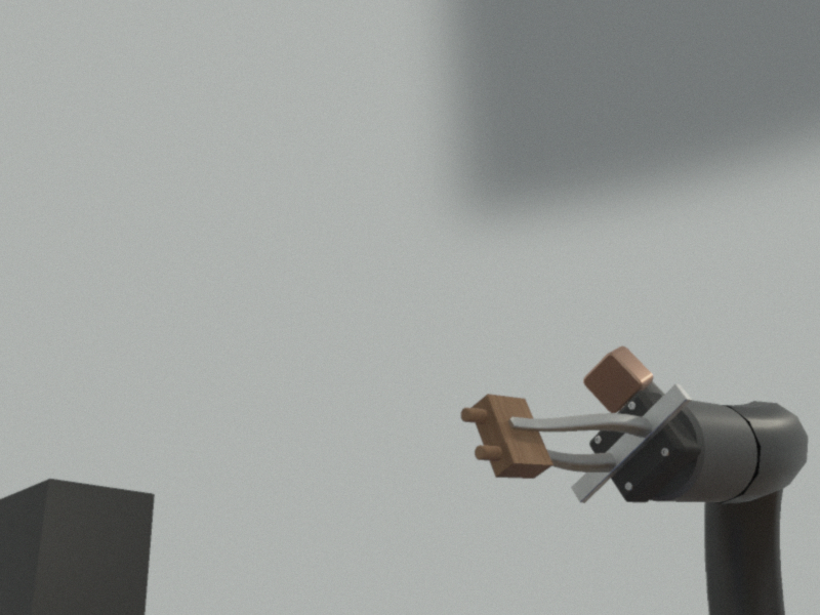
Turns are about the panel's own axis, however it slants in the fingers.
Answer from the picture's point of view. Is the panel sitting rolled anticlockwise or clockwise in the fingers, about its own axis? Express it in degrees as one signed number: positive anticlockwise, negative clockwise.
-10
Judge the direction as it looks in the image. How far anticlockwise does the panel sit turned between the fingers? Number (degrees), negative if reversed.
-10
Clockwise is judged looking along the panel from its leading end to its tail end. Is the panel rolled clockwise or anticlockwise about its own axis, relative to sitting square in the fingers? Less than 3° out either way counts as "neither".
clockwise
